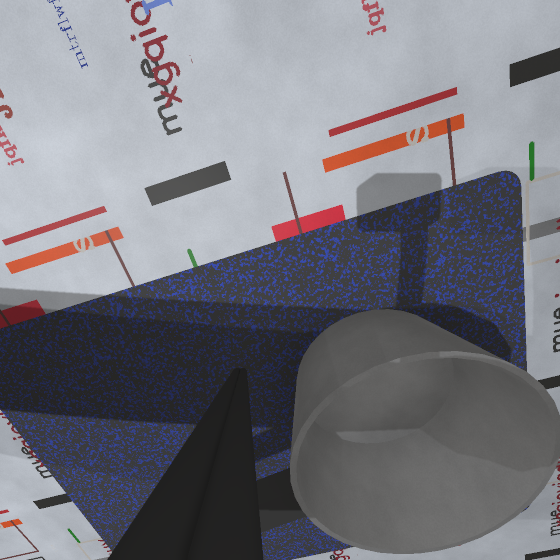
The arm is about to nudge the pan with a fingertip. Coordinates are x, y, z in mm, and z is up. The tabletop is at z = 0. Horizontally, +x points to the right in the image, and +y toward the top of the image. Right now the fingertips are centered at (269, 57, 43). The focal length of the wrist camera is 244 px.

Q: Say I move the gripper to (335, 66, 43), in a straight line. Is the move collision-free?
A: No

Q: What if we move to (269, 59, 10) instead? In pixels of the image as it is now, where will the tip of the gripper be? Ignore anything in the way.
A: (247, 337)

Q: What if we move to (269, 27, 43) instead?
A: (242, 413)

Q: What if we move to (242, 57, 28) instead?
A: (200, 355)

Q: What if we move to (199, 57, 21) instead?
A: (138, 349)
